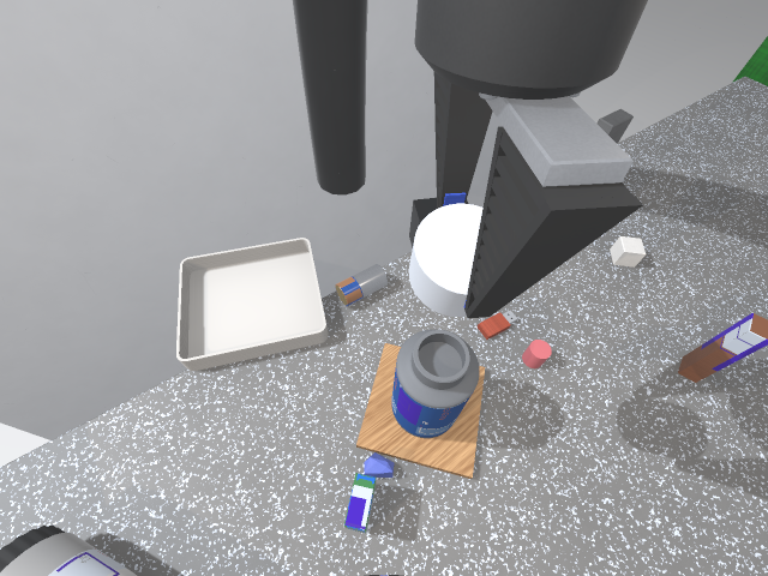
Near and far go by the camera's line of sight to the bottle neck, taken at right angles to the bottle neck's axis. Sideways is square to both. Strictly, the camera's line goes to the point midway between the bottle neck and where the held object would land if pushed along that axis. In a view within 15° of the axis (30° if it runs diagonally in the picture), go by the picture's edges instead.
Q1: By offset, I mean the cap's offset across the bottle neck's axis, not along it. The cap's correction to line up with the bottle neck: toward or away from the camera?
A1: Away
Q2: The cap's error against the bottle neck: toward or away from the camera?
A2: Toward
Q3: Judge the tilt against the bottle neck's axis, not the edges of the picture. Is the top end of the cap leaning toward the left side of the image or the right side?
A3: Right side
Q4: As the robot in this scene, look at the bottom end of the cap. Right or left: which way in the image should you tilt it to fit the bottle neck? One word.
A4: right
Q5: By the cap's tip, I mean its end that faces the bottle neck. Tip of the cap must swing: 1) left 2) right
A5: 2
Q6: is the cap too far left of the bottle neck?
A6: yes
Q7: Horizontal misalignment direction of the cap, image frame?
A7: left
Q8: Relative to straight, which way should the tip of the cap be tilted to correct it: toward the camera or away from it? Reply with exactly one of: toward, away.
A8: toward
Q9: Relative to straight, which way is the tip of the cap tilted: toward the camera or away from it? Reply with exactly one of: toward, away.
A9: away
